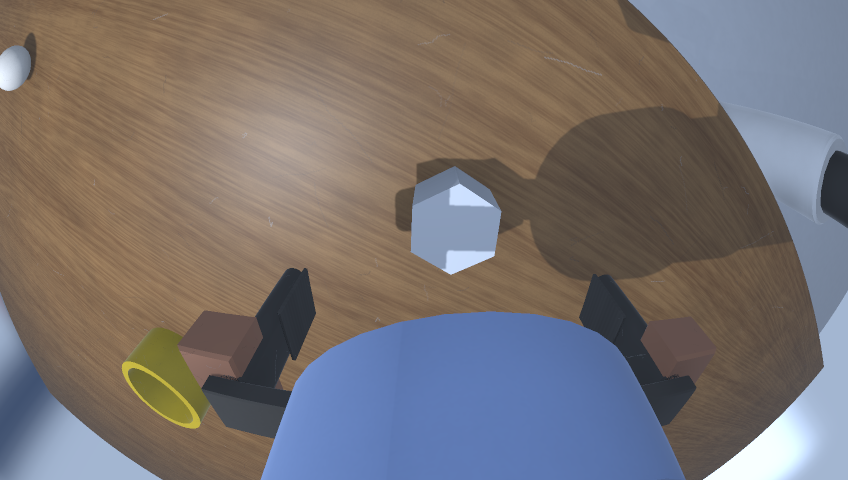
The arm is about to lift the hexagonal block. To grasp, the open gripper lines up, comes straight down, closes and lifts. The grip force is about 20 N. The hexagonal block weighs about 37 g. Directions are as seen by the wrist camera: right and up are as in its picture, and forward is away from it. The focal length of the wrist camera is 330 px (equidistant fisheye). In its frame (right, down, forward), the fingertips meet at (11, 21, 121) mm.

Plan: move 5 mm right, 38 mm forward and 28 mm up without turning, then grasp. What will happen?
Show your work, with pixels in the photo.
Open fingertips: (345, 224) and (560, 230)
Their height above the table: 19 mm
Way in: clear.
The fingers overlap it by 12 mm from their tips.
Width at the pads: 38 mm
Once gripped, the pads press on it head-on.
Weight: about 37 g
Center of mass: (453, 218), 3 mm horizontally from the middle of where it's gripped
The pads can hold that.
Answer: It's held firmly, and lifts cleanly.

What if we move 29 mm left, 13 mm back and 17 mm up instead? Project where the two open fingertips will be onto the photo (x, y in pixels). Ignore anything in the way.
(231, 247) and (530, 256)

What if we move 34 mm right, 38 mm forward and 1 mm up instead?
(404, 278) and (607, 280)

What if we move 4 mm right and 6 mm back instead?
(316, 294) and (600, 298)
